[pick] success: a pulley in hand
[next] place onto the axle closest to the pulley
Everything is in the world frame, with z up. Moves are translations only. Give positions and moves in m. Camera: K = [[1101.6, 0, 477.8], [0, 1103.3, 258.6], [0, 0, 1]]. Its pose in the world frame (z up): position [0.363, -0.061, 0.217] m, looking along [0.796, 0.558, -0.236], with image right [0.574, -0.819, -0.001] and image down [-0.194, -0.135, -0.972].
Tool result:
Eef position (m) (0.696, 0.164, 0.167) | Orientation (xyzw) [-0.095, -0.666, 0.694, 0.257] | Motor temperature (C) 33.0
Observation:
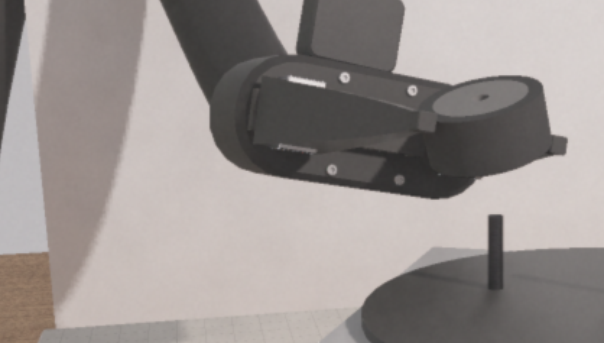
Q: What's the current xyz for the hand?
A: (0.696, 0.164, 0.167)
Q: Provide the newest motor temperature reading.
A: 33.0 C
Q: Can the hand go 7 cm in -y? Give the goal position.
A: (0.696, 0.094, 0.167)
